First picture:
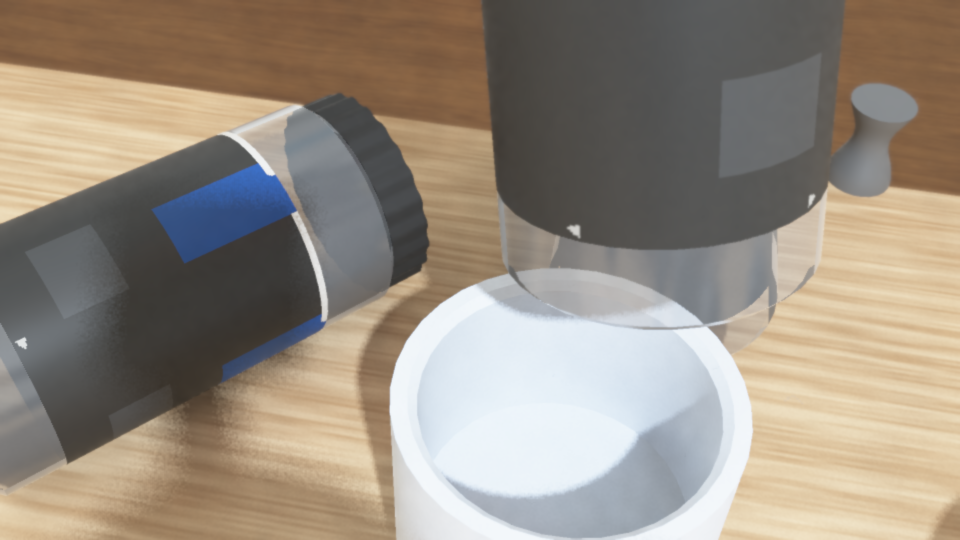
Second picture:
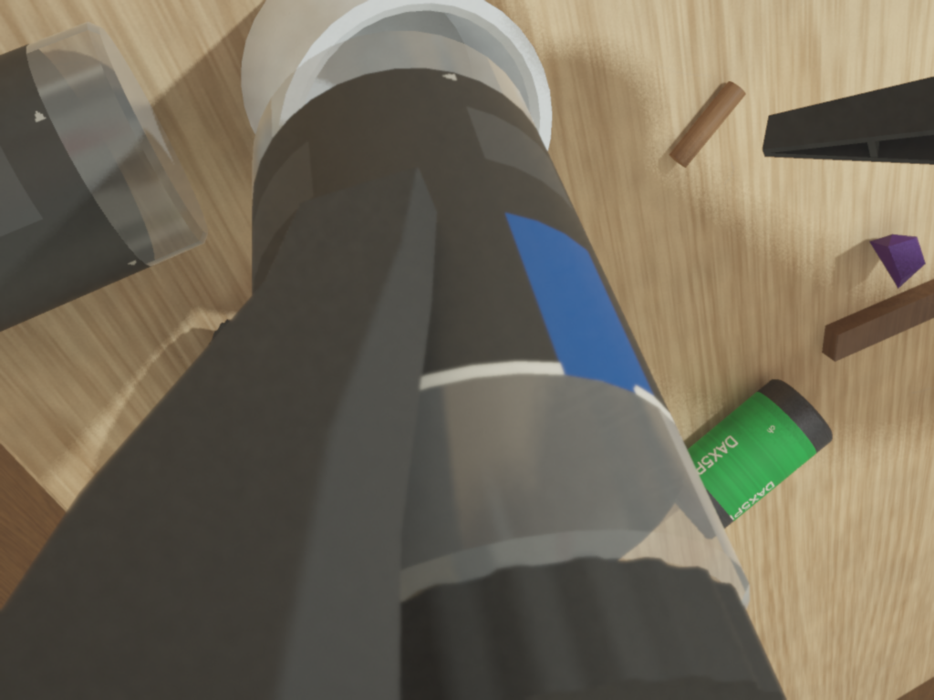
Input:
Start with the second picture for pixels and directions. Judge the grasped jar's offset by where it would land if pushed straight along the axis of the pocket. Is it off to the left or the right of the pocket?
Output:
left
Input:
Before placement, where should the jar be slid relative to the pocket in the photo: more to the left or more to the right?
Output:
It should be slid more to the right.
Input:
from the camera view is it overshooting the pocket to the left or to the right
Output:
to the left
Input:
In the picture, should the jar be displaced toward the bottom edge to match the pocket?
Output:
Yes
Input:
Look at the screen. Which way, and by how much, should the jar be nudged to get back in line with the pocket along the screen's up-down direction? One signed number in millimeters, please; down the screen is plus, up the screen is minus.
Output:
+8.0 mm
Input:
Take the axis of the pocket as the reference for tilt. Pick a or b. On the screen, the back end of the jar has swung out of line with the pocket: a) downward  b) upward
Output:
a
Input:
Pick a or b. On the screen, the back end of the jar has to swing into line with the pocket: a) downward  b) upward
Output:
b
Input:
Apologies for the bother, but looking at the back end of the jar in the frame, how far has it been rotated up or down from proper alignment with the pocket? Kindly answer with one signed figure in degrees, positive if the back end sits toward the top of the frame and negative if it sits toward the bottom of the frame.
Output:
-12.6°
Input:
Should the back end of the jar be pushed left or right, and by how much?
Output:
Right, 10.6°
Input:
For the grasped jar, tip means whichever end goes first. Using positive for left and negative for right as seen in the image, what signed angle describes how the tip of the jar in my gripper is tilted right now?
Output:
-10.6°
